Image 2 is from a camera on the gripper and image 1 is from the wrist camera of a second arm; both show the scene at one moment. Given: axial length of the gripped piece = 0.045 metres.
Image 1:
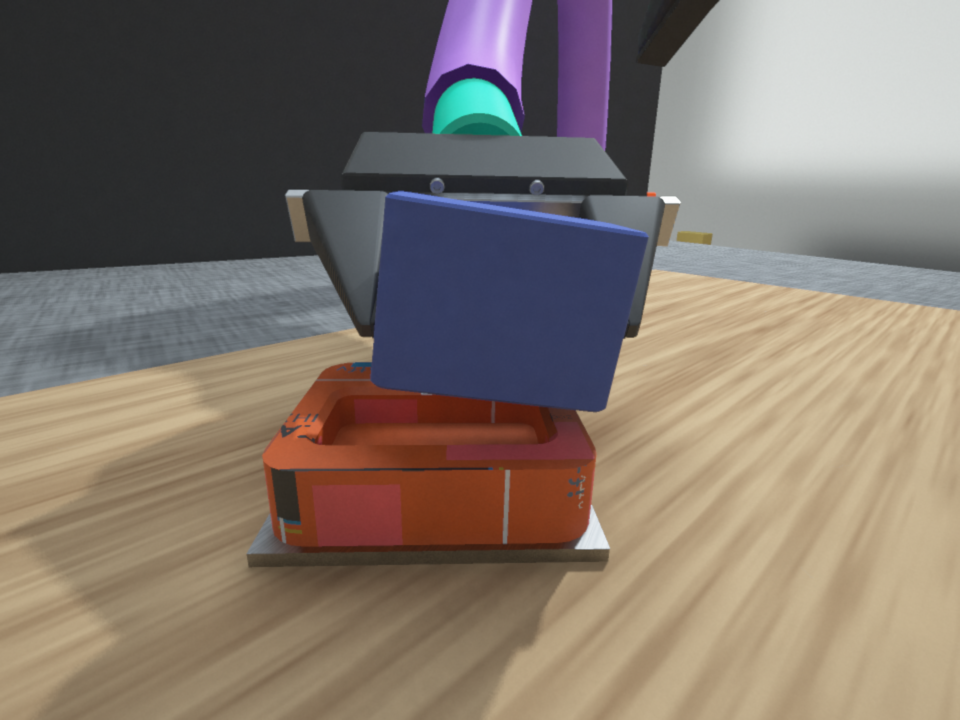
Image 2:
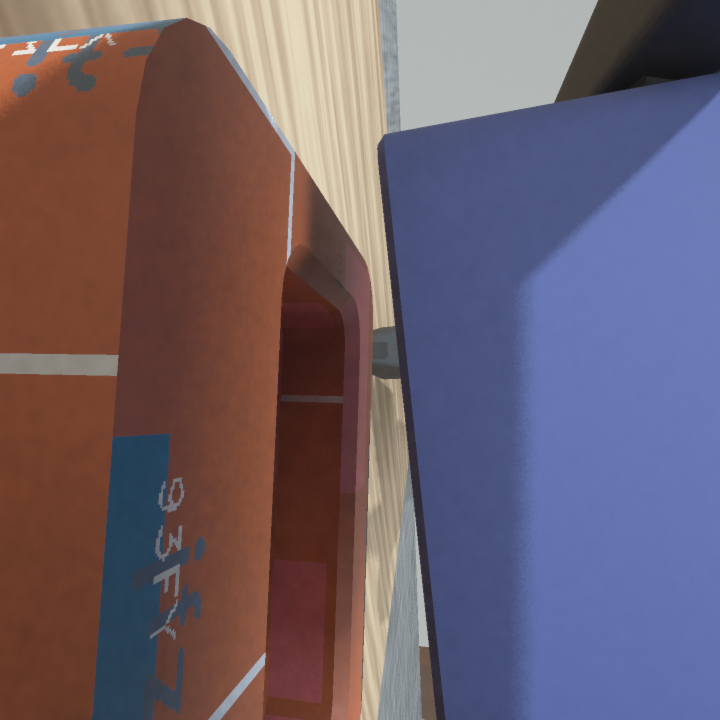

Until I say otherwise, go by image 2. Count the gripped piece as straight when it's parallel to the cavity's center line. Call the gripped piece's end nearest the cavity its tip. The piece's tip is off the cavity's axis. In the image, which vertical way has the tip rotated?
Down
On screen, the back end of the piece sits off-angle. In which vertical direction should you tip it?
Down
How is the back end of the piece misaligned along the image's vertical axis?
Tilted up
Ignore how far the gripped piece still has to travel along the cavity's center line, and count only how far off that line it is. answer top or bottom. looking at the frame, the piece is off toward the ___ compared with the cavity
top
